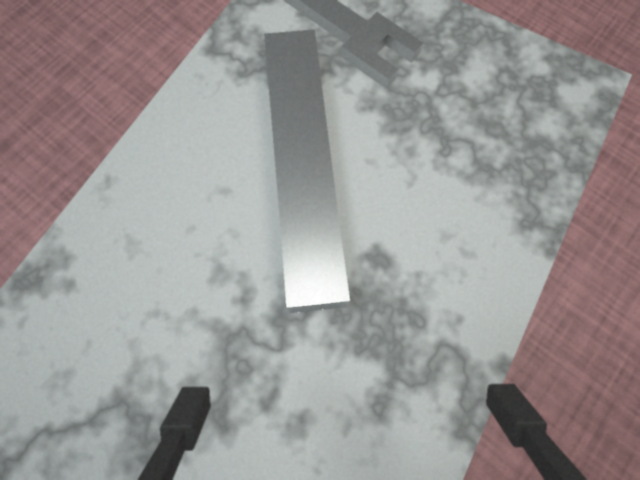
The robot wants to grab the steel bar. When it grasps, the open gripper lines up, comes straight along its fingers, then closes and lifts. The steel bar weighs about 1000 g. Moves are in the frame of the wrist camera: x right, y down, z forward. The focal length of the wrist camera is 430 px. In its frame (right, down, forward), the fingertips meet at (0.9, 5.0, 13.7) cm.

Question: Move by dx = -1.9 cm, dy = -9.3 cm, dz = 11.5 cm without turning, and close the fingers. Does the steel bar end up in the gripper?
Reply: Yes

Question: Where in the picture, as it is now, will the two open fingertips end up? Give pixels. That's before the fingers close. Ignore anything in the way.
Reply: (228, 166) and (378, 166)
